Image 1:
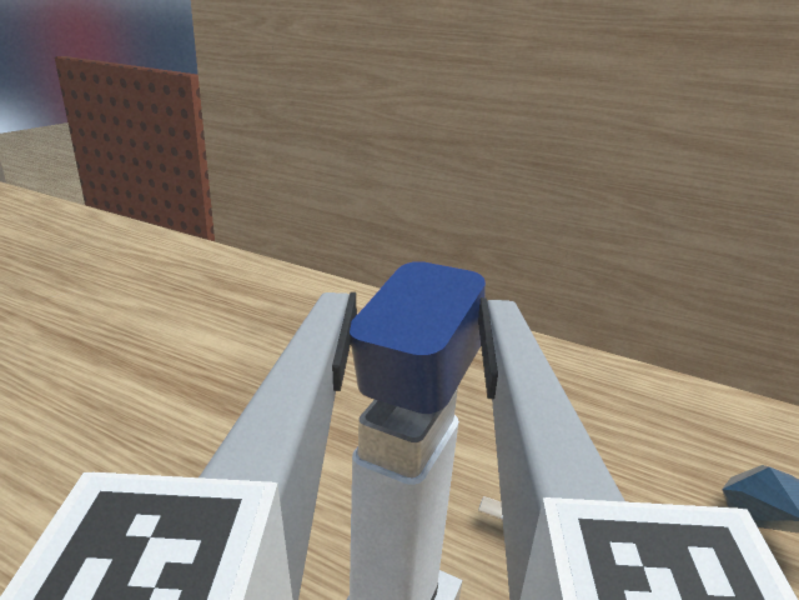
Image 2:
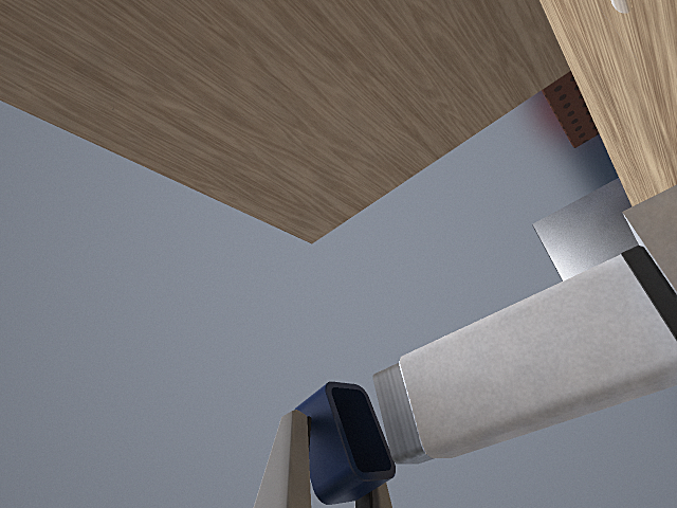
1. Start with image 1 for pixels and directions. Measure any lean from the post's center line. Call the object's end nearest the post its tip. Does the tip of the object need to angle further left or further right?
Further left

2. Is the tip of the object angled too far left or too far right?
Too far right

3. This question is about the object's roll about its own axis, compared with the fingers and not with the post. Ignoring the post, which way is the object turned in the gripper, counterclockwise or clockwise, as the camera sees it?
It's turned clockwise in the gripper.

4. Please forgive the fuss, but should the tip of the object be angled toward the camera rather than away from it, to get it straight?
Yes

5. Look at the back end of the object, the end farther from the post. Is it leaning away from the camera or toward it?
Toward it

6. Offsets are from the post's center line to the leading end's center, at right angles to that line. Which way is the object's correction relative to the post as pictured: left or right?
Left

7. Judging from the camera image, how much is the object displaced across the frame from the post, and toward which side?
1.8 mm toward the right
